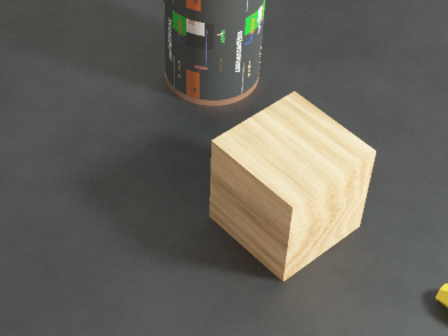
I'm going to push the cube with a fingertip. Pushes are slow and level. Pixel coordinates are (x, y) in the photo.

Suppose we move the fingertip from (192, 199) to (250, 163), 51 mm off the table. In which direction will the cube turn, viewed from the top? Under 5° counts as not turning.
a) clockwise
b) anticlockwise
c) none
a
